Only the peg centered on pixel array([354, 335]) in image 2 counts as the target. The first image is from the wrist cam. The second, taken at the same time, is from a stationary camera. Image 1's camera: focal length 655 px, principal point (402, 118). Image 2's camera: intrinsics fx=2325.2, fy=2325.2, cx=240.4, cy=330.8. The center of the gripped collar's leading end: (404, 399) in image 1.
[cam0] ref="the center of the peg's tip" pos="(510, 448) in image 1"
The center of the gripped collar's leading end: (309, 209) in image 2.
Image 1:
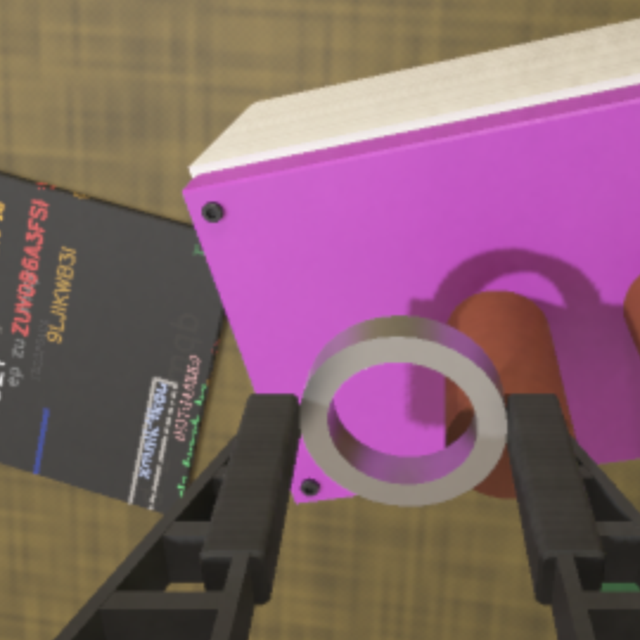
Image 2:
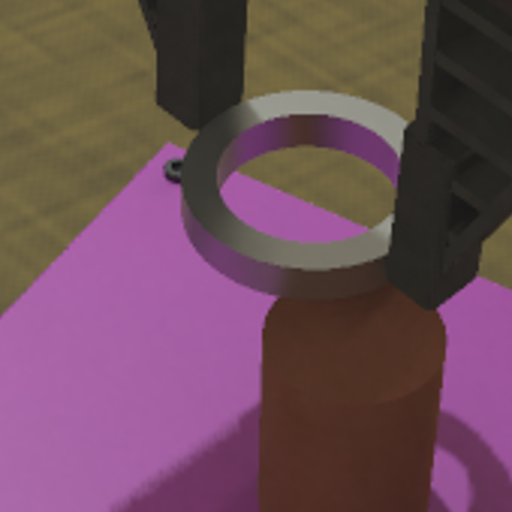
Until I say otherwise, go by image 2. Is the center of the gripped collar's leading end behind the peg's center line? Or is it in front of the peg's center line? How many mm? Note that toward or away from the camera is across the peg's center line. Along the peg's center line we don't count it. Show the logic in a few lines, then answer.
Image 2: leading end at (309, 209), peg at (354, 335)
Image 1: leading end at (404, 399), peg at (510, 448)
Let g be the gap along the axis, d the offset away from image 2's camera, and s the offset to the right in image 2
s ≈ -6.5 mm
In image 2 it looks 15.6 mm out along the axis: 0.68 g + 0.73 d + 0.01 s = 15.6
In image 1 it looks -8.0 mm out along the axis: 0.7 g - 0.6 d - 0.39 s = -8.0
Solving: g = 1.9 mm, d = 19.7 mm
So: 19.7 mm behind
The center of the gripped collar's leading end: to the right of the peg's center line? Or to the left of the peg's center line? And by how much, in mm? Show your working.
Leading end at (309, 209), peg at (354, 335)
Gap along the axis ≈ 1.8 mm
Pushed straight on, it lands at (308, 219)
Its miss has a component of 52.1 px to the left
Scale that way ≈ 8.04 px/mm
Offset = 52.1 / 8.04 = 6.5 mm
So: 6.5 mm left
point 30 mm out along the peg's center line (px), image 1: (531, 633)
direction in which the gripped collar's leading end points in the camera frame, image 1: [0.07, -0.31, 0.95]
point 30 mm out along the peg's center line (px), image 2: (367, 152)
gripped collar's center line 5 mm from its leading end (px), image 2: (310, 180)
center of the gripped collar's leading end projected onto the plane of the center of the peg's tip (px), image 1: (405, 391)
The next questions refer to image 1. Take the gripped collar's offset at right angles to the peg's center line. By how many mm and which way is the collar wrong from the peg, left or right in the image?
17.5 mm left
